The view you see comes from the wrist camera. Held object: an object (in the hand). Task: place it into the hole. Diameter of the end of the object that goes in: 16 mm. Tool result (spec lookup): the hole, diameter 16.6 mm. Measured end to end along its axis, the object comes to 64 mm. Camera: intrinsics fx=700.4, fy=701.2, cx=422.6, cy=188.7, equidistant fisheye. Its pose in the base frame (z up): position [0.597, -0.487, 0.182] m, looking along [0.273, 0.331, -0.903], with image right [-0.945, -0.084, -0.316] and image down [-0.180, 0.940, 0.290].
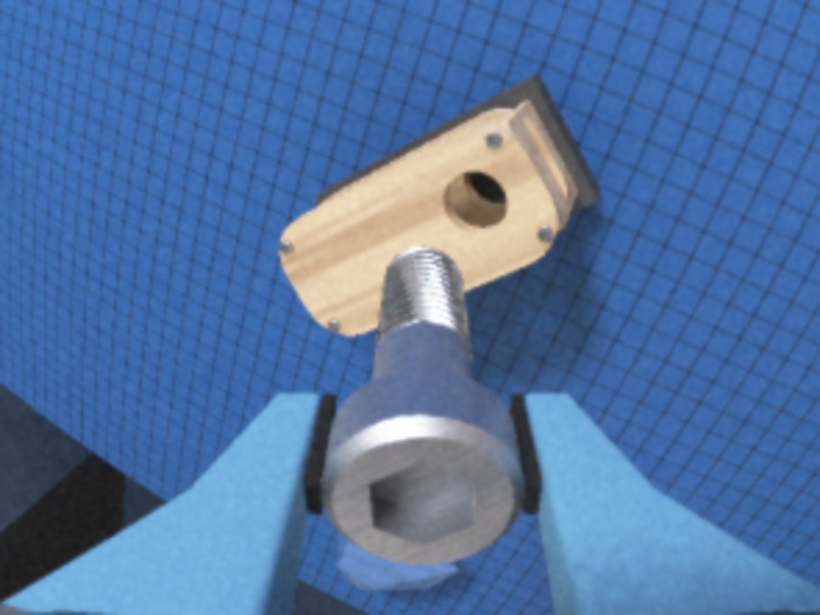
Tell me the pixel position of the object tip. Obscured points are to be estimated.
[423, 281]

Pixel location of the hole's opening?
[475, 203]

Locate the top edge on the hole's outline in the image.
[476, 171]

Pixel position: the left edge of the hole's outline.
[443, 199]

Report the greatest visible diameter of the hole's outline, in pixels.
66

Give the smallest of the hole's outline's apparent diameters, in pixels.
61

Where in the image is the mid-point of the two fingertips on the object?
[423, 410]

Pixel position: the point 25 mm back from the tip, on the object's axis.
[423, 344]

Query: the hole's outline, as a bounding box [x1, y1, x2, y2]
[443, 171, 507, 234]

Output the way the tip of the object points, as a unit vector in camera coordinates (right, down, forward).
[0.00, -0.30, 0.95]

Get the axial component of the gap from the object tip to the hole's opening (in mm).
40.3

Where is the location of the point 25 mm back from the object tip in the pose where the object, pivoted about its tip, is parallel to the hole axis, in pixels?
[376, 341]

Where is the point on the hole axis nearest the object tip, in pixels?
[424, 265]

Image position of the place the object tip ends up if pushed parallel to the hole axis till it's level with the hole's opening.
[473, 216]

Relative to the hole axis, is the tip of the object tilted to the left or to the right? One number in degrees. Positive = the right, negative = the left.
-18.4

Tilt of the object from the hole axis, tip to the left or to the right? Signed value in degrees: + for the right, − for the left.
-18.4

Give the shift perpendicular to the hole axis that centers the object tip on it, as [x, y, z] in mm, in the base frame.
[0.1, -3.5, 0.0]

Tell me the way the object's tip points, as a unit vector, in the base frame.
[0.31, 0.04, -0.95]

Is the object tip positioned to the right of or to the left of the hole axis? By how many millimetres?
0.2 mm left

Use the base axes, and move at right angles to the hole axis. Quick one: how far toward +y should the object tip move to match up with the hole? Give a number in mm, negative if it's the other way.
-3.5

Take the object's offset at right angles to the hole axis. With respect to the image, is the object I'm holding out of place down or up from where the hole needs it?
down

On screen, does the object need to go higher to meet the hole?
Yes
